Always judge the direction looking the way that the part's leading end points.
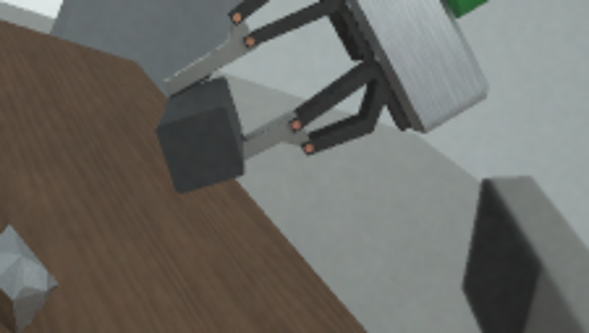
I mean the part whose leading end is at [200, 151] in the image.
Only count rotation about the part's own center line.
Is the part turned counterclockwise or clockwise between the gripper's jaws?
counterclockwise
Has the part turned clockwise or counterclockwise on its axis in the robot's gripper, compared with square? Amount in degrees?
counterclockwise, 12°
